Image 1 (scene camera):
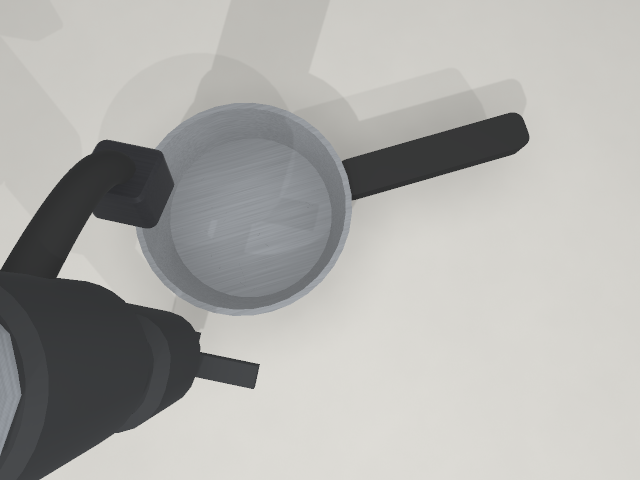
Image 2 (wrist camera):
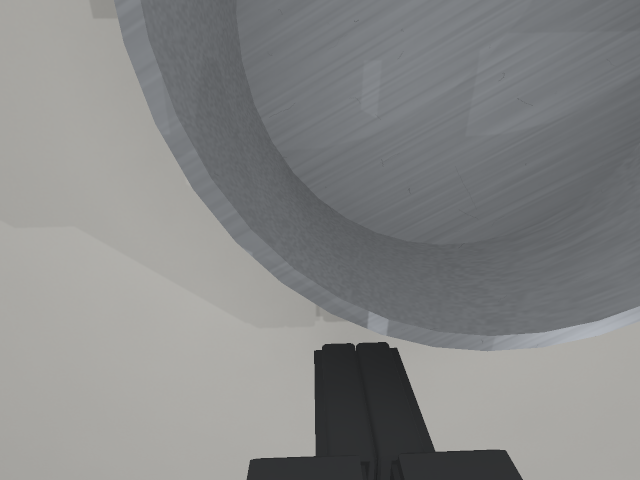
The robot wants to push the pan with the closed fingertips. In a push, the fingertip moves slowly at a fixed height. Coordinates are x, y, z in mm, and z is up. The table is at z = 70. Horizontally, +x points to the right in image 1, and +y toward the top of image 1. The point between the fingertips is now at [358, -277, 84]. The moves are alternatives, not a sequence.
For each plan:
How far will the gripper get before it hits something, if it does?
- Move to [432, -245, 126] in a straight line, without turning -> About 24 mm
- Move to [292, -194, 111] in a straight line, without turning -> All the way
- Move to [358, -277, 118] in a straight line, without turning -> All the way
